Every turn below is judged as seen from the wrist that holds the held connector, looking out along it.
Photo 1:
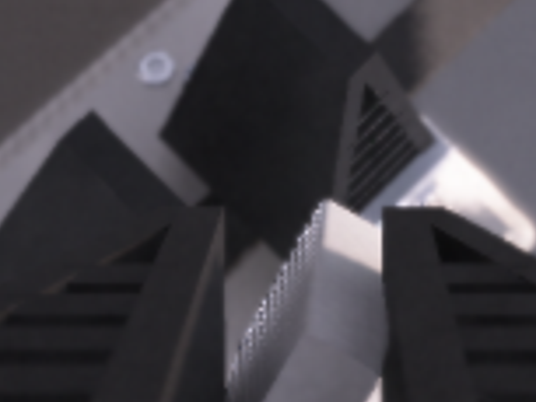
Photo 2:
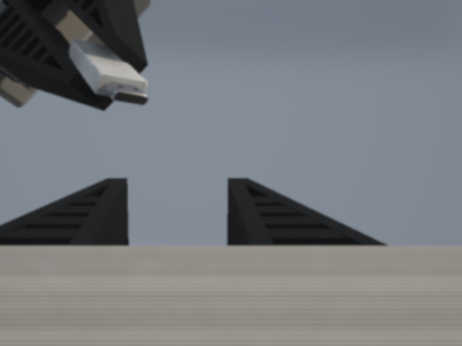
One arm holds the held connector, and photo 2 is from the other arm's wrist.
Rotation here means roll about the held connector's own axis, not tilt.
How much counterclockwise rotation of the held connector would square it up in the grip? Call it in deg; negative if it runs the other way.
+29.8
